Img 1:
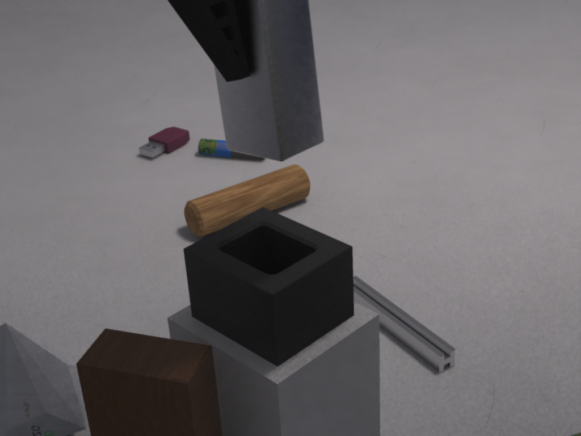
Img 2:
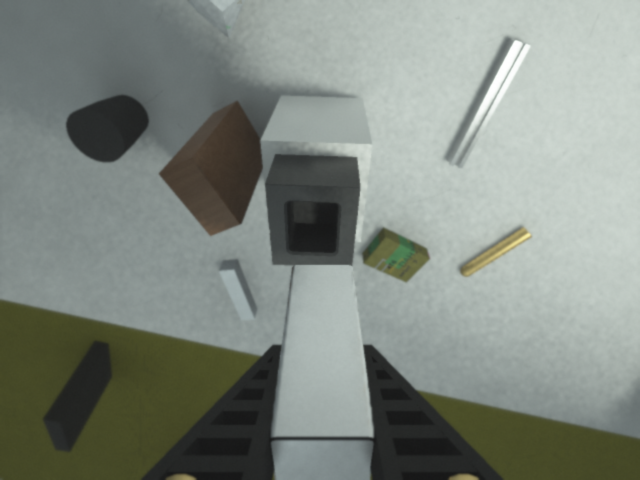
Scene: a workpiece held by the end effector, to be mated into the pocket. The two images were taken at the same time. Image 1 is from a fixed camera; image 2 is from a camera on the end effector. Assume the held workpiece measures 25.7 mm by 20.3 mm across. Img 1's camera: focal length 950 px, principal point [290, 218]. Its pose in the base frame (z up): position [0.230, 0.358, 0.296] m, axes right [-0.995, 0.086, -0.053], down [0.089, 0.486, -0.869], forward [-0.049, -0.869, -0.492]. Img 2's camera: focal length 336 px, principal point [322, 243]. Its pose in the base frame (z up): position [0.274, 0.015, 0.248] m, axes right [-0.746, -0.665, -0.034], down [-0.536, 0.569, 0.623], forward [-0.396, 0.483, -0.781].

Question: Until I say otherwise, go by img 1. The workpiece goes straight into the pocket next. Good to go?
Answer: No. Swing the workpiece's tail end 3° right and 6° to the near side, pivoting on its tip. Move the workpiece 5 mm left and 3 mm to the near side. Then push it straight in.
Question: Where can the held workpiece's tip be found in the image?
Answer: [275, 145]
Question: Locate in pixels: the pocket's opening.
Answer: [267, 246]
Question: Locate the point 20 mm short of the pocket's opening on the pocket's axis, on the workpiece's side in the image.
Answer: [263, 194]
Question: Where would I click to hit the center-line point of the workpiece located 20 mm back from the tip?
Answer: [267, 85]
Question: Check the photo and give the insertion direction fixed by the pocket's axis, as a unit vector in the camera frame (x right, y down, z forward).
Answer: [0.05, 0.87, 0.49]
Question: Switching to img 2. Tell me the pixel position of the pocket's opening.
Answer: [312, 230]
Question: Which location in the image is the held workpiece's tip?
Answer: [322, 294]
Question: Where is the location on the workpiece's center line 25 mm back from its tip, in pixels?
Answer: [322, 351]
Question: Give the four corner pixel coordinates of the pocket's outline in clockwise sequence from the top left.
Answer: [286, 202], [338, 204], [335, 254], [288, 252]
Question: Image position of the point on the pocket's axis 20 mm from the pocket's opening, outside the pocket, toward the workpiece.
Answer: [309, 260]
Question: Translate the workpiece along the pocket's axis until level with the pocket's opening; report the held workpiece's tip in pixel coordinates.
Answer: [325, 233]
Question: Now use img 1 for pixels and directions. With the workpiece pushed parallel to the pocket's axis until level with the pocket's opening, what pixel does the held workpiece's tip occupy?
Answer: [281, 241]
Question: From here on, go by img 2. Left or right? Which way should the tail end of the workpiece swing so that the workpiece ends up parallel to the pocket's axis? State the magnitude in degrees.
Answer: 1° left
